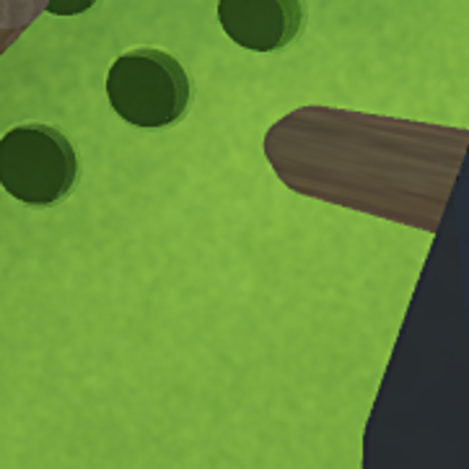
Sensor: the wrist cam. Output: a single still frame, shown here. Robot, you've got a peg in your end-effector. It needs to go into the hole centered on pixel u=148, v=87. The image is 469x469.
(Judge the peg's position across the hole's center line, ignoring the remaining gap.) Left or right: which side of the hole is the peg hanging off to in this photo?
right

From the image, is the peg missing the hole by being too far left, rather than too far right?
No

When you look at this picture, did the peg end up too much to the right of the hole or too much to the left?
right

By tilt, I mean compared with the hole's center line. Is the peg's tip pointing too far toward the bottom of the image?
No

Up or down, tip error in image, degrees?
Up 10°

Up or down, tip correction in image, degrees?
Down 10°

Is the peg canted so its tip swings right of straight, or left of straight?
Left

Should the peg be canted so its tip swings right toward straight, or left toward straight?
Right

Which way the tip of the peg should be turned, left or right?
It should be turned to the right.

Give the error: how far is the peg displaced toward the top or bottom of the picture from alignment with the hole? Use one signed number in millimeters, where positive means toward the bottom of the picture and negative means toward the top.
+7.0 mm

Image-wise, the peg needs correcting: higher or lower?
Higher
